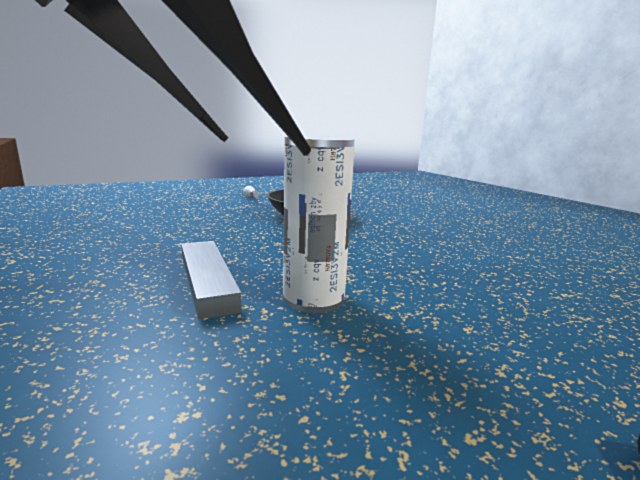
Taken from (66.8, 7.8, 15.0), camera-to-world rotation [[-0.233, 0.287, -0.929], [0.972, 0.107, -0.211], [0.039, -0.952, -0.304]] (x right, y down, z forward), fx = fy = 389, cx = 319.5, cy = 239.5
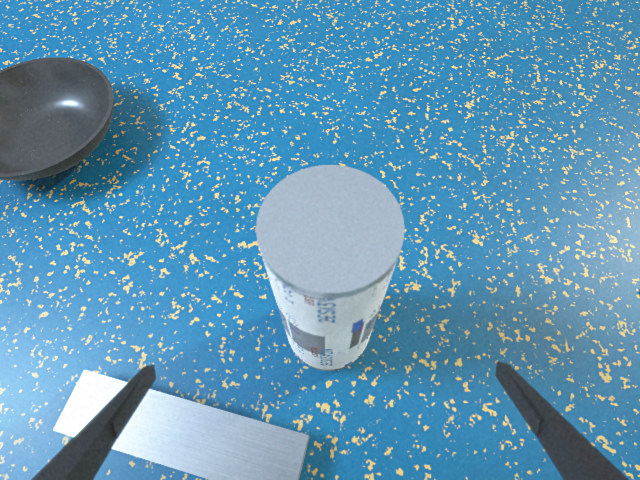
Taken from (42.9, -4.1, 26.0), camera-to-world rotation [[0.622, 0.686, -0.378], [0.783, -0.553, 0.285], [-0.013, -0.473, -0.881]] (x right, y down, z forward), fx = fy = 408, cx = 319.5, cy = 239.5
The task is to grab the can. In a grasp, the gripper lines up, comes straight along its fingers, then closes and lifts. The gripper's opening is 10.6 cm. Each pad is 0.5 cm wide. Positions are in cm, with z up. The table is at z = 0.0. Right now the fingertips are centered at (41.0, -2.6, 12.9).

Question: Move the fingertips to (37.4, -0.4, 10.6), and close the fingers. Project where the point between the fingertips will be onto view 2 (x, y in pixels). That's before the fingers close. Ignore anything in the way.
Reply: (312, 277)

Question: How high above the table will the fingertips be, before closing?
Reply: 10.6 cm

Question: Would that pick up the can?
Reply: Yes.
